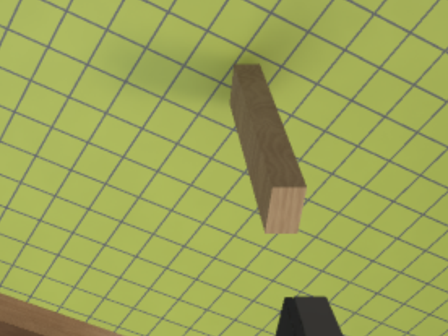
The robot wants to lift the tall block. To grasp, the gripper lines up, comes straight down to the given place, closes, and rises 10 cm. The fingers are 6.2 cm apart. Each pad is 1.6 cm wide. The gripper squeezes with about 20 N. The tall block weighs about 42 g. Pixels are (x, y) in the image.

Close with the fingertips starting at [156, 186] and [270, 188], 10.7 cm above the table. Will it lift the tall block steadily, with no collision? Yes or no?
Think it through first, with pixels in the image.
Way in: a finger hits the tall block at [281, 201].
Answer: No
